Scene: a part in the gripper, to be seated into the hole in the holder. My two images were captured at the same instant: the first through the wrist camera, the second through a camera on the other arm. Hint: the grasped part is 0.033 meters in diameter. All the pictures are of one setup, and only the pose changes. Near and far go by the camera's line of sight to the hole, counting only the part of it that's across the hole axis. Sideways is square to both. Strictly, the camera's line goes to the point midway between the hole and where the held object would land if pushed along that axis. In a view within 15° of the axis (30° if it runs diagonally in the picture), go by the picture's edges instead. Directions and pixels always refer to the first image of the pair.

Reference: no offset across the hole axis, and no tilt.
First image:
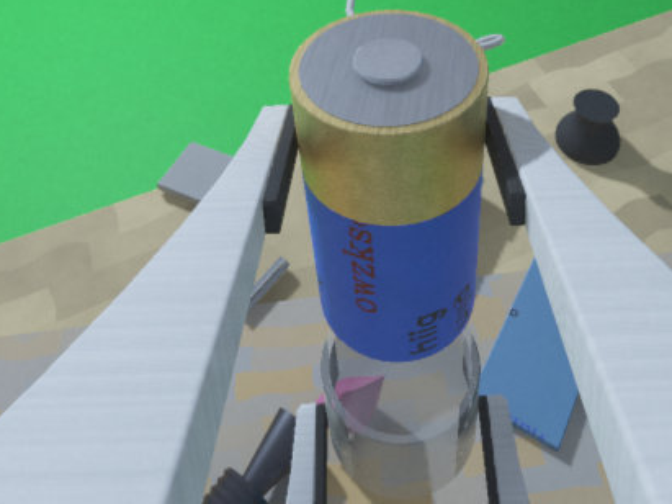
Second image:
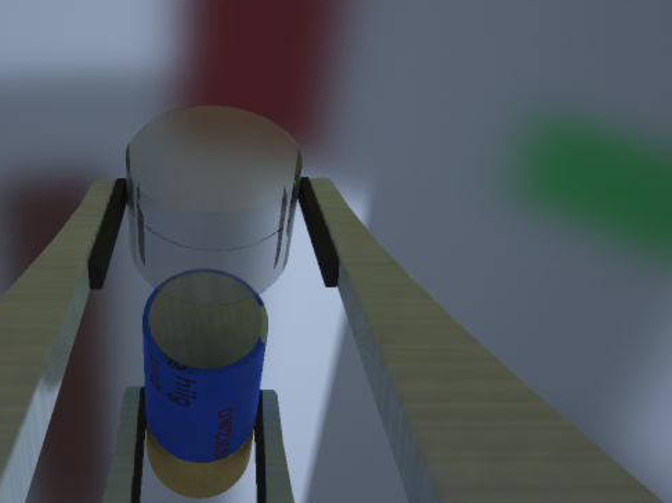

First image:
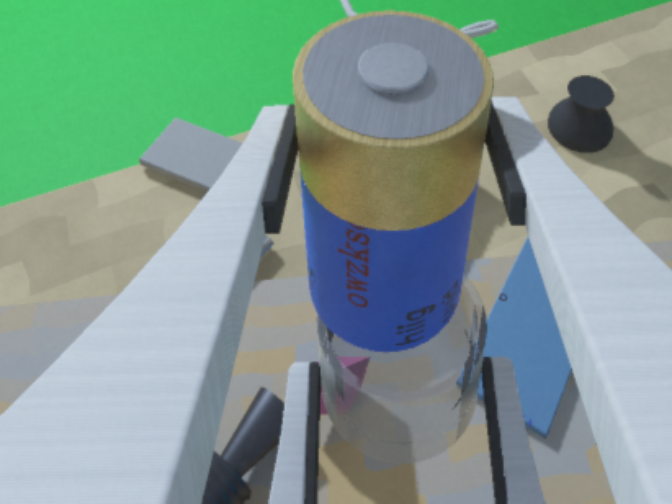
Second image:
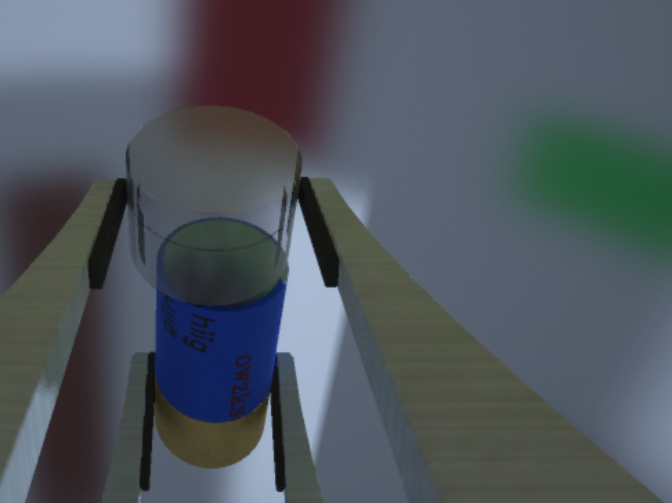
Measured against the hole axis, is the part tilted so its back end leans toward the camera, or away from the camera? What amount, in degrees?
toward, 4°
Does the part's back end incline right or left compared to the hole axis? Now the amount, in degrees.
right, 1°
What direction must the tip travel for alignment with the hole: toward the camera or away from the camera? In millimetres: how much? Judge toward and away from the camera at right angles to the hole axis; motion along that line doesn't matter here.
toward, 2.8 mm
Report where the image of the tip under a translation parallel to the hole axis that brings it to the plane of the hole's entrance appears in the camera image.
(384, 303)

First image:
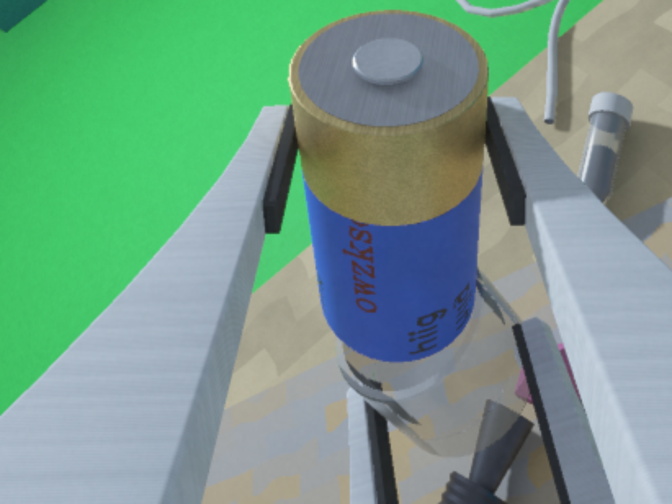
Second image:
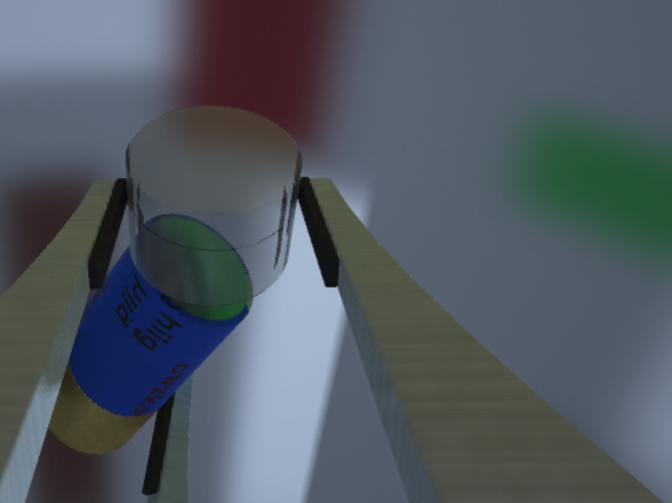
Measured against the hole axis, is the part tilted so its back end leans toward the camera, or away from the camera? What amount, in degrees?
toward, 18°
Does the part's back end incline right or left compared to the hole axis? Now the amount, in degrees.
right, 23°
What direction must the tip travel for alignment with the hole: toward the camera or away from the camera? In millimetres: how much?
away, 1.5 mm
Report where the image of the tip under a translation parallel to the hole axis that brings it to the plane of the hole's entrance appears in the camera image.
(416, 309)

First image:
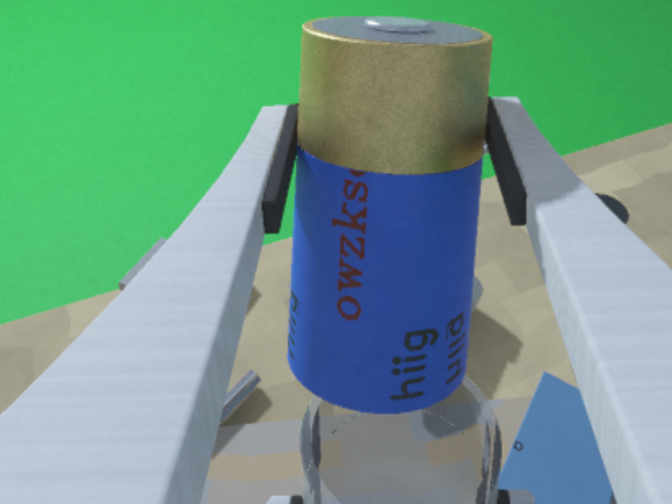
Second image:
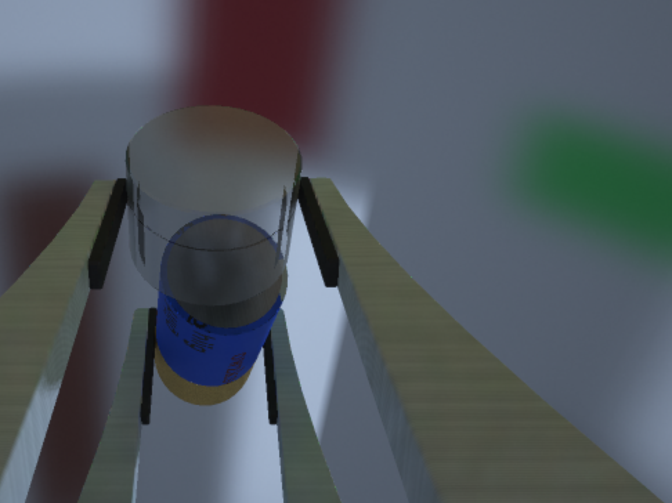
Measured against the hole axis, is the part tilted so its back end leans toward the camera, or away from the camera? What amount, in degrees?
away, 16°
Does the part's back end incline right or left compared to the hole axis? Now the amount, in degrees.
right, 3°
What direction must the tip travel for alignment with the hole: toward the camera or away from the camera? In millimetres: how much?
toward, 4.3 mm
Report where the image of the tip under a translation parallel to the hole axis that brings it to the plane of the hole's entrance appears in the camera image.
(376, 410)

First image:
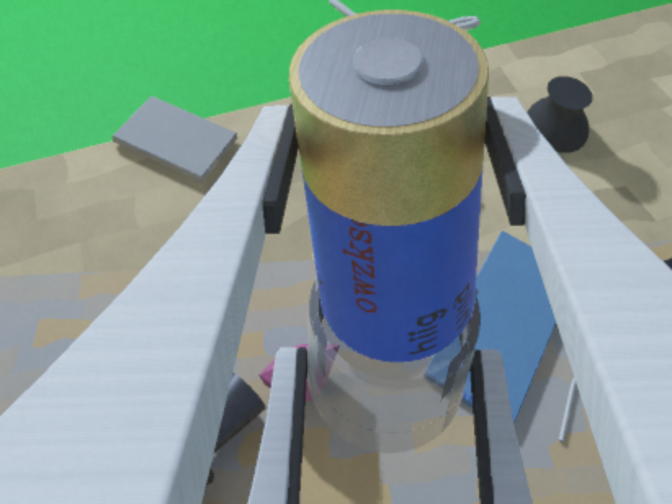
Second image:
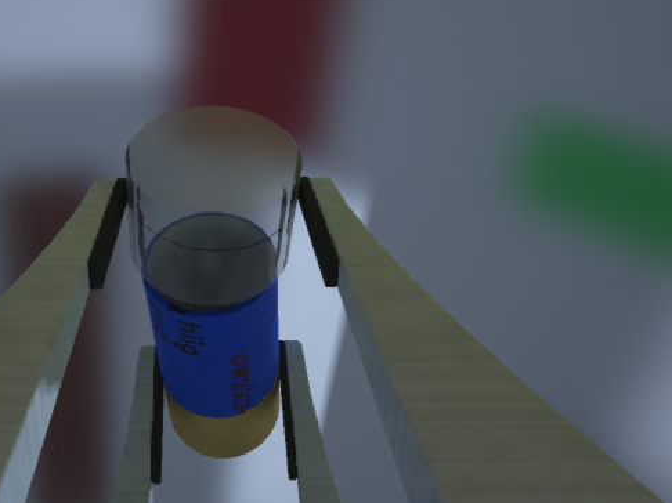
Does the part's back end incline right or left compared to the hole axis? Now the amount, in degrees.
left, 6°
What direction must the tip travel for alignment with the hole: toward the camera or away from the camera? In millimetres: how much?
away, 0.1 mm
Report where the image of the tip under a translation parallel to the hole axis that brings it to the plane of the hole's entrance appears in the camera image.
(394, 305)
